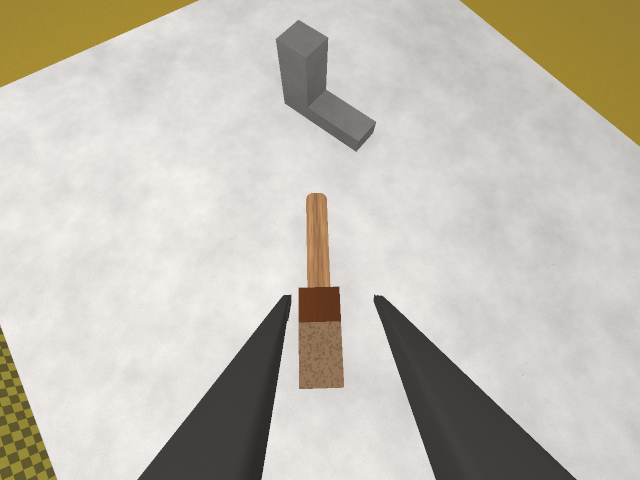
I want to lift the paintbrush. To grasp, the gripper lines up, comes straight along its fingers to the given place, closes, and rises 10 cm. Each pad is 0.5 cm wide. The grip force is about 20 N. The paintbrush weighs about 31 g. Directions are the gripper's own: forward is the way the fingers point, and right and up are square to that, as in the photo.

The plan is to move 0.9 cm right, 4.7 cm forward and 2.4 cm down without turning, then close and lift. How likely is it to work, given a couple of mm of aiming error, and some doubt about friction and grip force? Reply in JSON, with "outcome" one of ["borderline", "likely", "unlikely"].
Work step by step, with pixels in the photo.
Open fingertips: (308, 294) and (371, 295)
Their height above the table: 1.0 cm
Way in: a finger hits the paintbrush at (308, 300).
Answer: {"outcome": "unlikely"}

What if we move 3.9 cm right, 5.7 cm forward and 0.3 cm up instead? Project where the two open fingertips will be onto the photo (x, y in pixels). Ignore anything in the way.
(347, 258) and (408, 259)

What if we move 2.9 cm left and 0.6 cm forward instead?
(245, 292) and (324, 292)

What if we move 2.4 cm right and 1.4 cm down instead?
(330, 317) and (410, 317)

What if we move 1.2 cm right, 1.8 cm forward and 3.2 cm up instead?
(311, 238) and (389, 238)
